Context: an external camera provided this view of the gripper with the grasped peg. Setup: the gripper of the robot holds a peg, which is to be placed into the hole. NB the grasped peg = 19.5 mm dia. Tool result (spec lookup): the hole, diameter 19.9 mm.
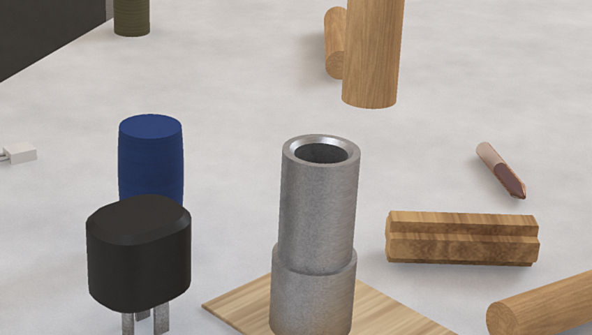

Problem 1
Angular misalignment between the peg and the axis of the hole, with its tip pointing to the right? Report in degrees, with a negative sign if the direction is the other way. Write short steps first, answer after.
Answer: Tip at (368,99)
30 mm back along its center line: (374,17)
If it were straight, that would be at (375,18)
The difference has a component of 1.0 px to the left
At about 2.92 px/mm, that's 1.0 / 2.92 = 0.3 mm
Its rear end leans asin(0.3 / 30) = 1° that way, so its tip points to the right
=> 1

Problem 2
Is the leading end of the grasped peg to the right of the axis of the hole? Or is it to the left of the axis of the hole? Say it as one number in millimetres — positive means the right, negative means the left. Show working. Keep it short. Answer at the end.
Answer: Tip at (368,99), hole at (321,149)
Gap along the axis ≈ 20.9 mm
Pushed straight in, it lands at (364,152)
Its miss has a component of 42.8 px to the right
Scale that way ≈ 2.75 px/mm
Offset = 42.8 / 2.75 = 15.6 mm
=> 15.6
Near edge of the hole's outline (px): (320,161)
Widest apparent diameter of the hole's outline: 54 px
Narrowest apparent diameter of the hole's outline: 23 px
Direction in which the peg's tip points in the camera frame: [-0.04, 0.92, 0.40]
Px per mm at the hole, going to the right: 2.7
